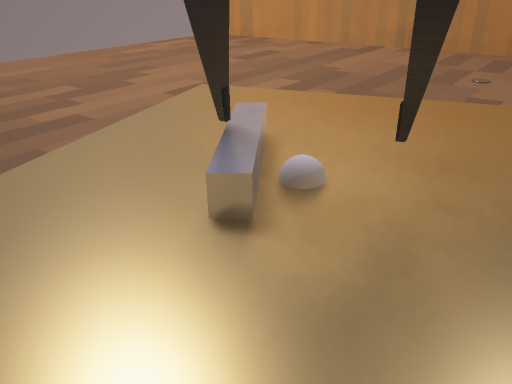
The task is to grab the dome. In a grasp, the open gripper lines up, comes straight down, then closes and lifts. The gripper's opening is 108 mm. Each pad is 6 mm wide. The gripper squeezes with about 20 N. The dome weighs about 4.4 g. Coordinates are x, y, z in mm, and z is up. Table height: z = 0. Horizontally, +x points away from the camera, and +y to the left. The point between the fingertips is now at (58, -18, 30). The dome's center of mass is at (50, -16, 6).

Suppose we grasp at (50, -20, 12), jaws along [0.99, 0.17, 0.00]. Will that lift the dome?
No.
